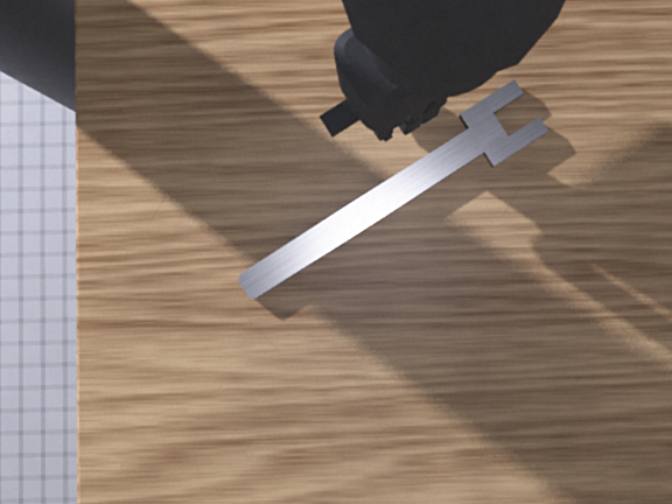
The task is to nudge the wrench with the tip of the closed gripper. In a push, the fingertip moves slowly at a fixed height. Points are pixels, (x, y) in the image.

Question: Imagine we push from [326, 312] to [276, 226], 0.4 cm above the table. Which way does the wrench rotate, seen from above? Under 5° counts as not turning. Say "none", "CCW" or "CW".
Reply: CW
